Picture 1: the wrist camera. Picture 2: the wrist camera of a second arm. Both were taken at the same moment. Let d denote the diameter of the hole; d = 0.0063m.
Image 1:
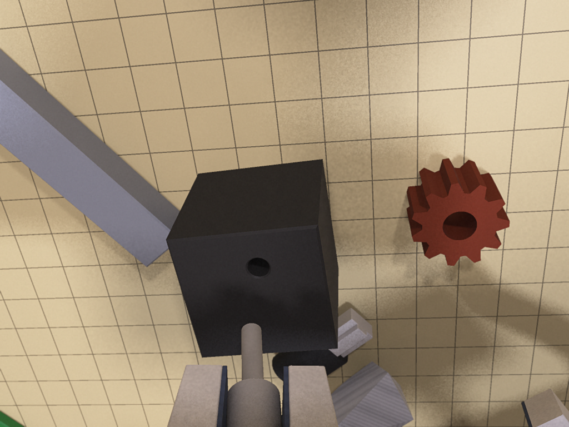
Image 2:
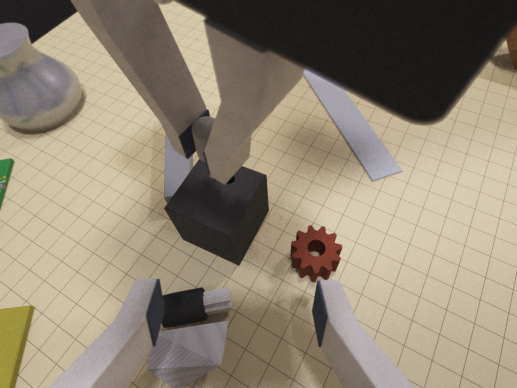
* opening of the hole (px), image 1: (258,268)
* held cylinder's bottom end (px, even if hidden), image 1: (251,328)
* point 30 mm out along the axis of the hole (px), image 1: (242,341)
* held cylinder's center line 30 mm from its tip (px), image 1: (254,422)
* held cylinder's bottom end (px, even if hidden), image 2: (214,174)
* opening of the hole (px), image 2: (229,178)
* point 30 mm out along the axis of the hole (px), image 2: (221,144)
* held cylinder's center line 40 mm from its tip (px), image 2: (206,129)
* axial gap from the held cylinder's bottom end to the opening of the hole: 15 mm
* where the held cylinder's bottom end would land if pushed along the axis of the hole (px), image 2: (218,189)
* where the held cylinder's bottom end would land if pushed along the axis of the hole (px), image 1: (258,294)
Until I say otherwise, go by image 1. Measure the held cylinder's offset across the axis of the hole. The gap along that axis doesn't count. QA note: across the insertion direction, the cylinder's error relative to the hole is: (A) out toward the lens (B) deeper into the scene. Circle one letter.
B
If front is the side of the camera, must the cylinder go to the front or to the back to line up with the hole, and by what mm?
To the front, 9 mm.
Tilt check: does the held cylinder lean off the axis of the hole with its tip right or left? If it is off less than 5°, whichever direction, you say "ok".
left
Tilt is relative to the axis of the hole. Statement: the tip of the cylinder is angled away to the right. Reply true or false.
false
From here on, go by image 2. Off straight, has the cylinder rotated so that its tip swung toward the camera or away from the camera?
Away from the camera
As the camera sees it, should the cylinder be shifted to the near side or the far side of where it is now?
the far side
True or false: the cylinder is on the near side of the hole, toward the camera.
True
